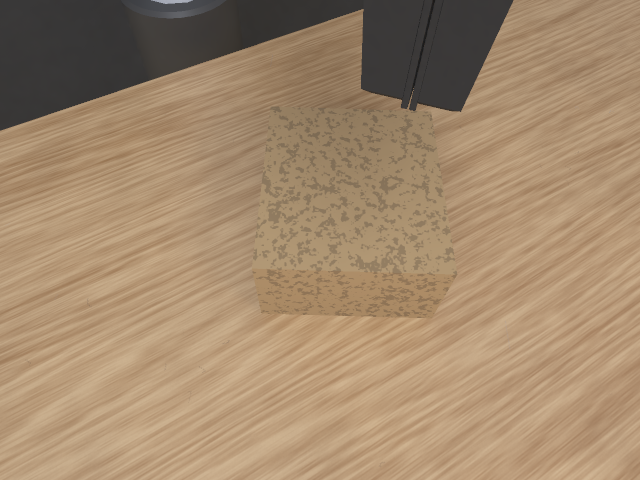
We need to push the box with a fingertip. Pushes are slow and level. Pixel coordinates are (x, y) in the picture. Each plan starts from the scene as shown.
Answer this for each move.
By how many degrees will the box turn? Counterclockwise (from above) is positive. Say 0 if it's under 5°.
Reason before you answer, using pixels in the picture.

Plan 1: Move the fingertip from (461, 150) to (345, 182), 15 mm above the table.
Center of mass: (348, 209)
Looking along the push, its line passes 23 mm right of the center of mass.
Pushing on the right turns it counterclockwise.
Answer: 29

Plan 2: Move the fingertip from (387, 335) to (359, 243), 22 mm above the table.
Center of mass: (348, 209)
The line of the push goes through the center of mass.
That leaves almost no lever to turn it.
Answer: 0

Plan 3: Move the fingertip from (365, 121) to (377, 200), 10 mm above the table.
Center of mass: (348, 209)
Looking along the push, its line passes 19 mm left of the center of mass.
Pushing on the left turns it clockwise.
Answer: -19

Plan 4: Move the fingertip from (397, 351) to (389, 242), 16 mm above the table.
Center of mass: (348, 209)
Looking along the push, its line passes 21 mm right of the center of mass.
Pushing on the right turns it counterclockwise.
Answer: 15

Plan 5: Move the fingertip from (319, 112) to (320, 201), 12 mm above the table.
Center of mass: (348, 209)
Looking along the push, its line passes 14 mm right of the center of mass.
Pushing on the right turns it counterclockwise.
Answer: 9

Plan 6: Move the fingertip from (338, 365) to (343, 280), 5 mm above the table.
Center of mass: (348, 209)
The line of the push goes through the center of mass.
That leaves almost no lever to turn it.
Answer: 0
